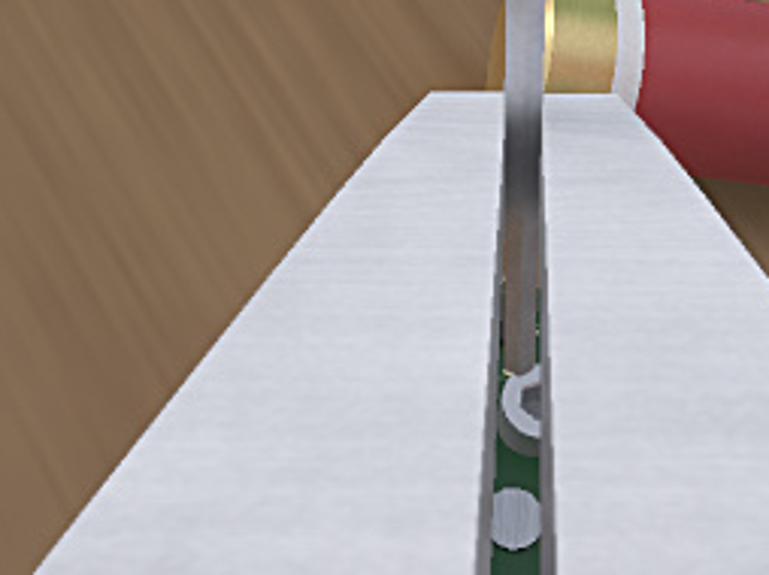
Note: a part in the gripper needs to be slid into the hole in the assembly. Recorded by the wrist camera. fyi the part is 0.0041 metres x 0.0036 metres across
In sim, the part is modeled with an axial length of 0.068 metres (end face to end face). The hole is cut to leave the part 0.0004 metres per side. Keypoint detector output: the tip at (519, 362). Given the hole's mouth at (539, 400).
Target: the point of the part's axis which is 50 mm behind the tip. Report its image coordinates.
(523, 89)
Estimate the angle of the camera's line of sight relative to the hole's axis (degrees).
26 deg
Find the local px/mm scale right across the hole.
7.7
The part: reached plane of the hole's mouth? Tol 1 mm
no
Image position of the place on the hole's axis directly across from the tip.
(568, 318)
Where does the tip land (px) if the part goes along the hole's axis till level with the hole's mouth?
(494, 442)
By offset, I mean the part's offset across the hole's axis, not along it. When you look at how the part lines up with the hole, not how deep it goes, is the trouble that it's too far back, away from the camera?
No
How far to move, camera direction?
7.3 mm away from the camera.
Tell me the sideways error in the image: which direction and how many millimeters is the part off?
Left, 3.8 mm
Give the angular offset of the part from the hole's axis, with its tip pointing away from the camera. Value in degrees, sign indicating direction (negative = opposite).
-1
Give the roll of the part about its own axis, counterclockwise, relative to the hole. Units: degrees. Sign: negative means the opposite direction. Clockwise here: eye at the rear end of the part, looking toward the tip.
6
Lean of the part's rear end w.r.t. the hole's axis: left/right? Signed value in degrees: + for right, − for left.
-9
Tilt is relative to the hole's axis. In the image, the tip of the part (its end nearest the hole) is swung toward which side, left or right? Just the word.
right
